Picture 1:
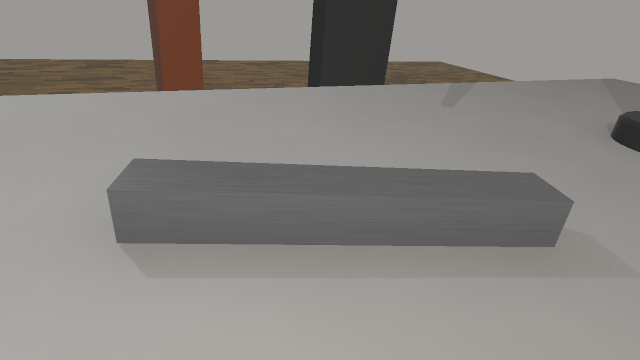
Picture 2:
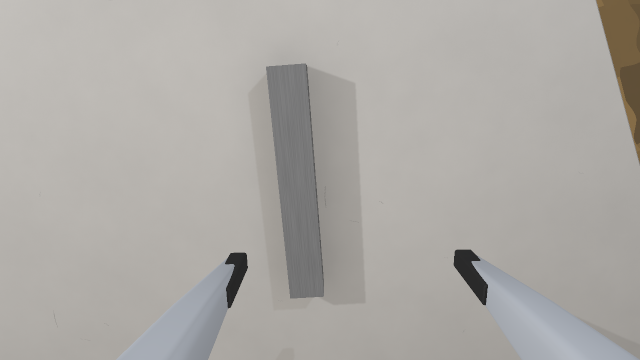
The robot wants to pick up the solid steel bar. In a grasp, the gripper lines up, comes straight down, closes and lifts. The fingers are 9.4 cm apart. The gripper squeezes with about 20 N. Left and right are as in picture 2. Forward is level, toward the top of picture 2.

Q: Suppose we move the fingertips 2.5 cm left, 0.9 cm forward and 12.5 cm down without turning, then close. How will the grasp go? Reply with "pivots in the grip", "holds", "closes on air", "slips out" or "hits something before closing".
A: holds

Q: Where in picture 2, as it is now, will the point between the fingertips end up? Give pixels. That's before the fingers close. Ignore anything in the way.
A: [307, 176]
